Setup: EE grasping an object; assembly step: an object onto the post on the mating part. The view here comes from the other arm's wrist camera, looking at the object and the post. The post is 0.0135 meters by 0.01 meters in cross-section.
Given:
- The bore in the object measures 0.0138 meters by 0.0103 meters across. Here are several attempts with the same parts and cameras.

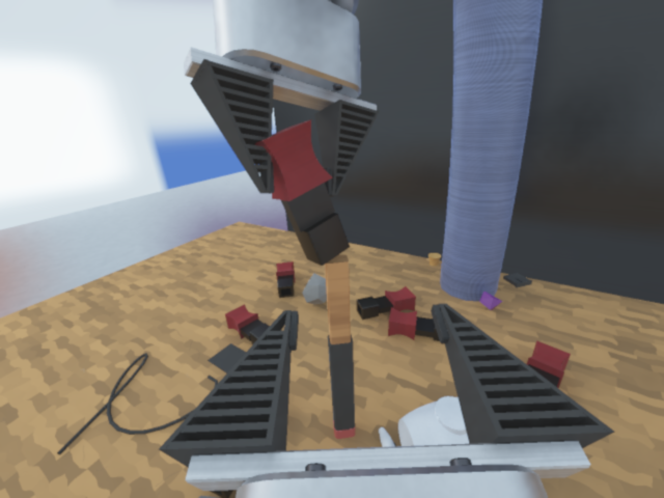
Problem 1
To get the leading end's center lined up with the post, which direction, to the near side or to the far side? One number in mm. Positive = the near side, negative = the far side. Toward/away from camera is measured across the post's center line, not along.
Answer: -1
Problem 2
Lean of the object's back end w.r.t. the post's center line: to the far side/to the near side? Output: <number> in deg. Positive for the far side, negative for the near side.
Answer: -2
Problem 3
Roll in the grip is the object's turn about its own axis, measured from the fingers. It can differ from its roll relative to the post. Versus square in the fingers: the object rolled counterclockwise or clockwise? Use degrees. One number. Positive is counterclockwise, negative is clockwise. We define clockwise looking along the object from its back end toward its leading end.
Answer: -4
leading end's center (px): [328, 253]

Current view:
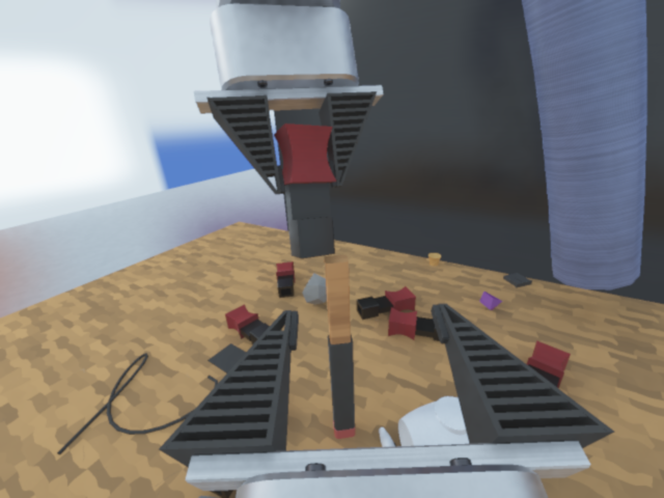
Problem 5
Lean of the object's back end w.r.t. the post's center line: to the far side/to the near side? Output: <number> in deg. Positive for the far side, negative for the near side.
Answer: 18
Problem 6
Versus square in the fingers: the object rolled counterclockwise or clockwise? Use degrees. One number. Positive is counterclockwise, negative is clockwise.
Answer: 12
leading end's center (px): [313, 254]

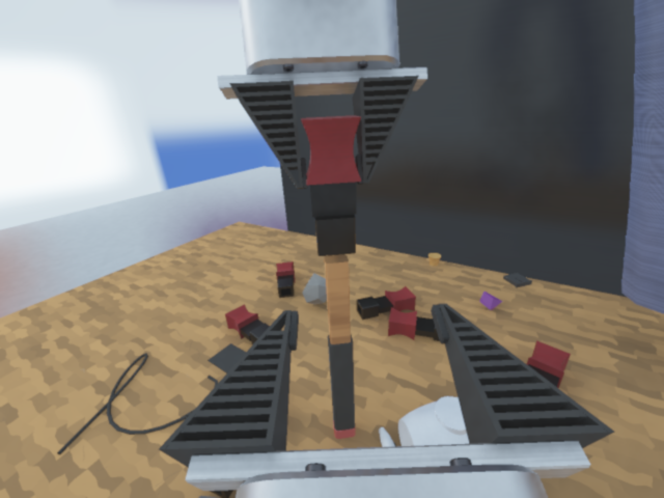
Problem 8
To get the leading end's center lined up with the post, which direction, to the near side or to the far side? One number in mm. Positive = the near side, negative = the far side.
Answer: 0
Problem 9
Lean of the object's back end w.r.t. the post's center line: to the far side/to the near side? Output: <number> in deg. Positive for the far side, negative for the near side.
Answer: -1
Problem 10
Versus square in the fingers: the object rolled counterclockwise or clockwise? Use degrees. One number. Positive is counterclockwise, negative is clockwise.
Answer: -2
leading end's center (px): [335, 248]

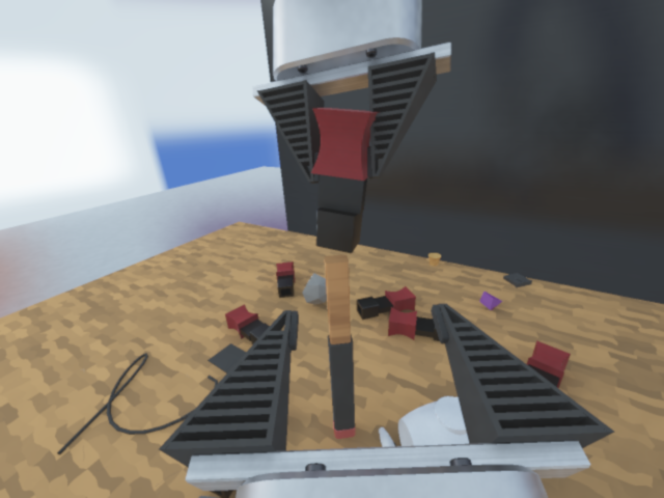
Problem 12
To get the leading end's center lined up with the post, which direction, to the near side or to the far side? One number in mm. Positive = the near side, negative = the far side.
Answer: -1
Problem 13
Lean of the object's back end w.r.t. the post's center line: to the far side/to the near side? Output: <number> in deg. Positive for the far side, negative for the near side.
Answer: -2
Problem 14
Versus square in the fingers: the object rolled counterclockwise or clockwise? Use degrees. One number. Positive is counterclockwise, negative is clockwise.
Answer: 0
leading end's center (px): [338, 243]

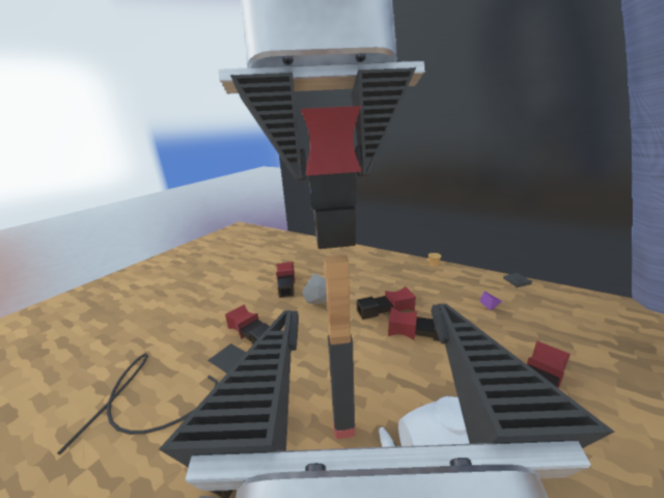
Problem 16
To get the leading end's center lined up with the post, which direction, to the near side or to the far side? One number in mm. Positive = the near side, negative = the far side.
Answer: 0
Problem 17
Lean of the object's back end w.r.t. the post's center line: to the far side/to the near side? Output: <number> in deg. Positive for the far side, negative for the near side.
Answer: 0
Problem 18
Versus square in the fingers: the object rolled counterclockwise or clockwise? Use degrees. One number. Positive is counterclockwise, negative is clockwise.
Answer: 0
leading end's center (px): [335, 241]

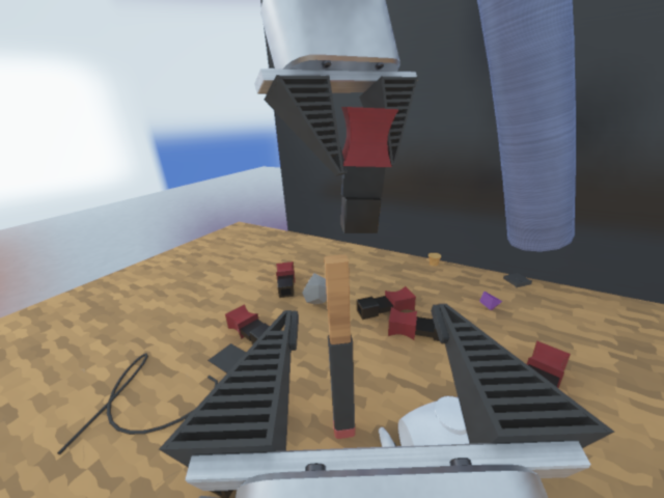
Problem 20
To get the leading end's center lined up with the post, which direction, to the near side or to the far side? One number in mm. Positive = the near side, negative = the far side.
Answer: 21
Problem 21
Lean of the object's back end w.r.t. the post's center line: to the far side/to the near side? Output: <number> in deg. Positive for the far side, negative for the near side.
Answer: 0
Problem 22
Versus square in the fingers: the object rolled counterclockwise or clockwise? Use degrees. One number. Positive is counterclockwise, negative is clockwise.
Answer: -26
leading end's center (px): [358, 228]

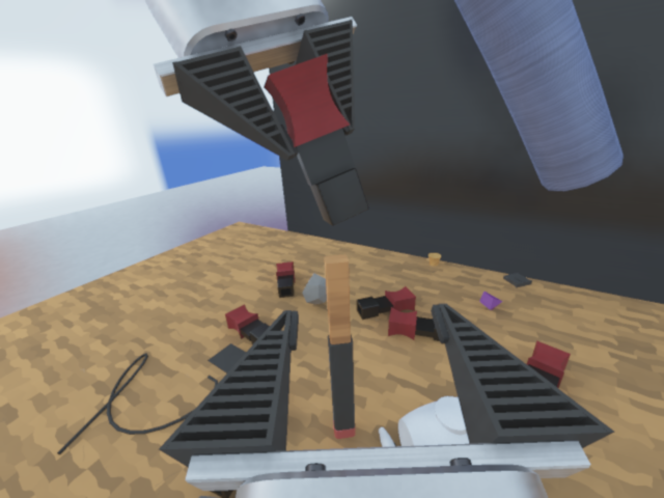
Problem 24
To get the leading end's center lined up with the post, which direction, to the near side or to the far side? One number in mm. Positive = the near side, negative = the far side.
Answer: -7
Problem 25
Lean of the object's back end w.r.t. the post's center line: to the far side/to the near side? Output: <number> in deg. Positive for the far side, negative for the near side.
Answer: 2
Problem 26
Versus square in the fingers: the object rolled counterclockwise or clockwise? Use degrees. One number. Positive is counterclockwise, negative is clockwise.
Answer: -14
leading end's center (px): [345, 214]

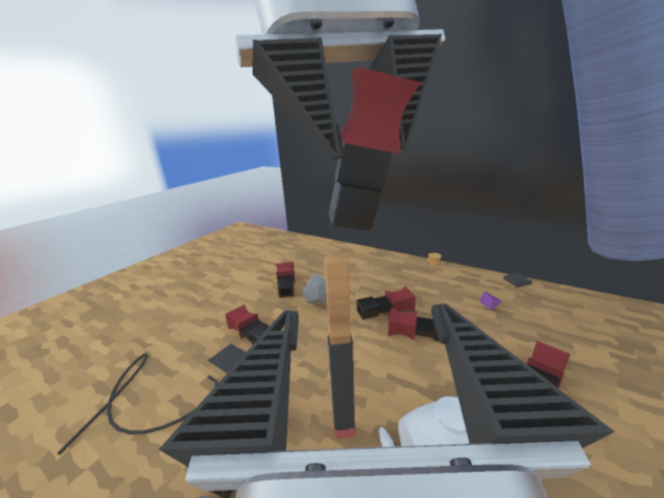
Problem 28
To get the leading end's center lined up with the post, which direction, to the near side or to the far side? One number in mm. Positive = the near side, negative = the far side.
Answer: -5
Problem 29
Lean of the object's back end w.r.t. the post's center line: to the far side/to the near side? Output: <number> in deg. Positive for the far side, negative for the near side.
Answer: -2
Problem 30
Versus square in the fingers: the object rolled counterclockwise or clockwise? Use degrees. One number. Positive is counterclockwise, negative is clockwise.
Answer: -14
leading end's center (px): [349, 222]
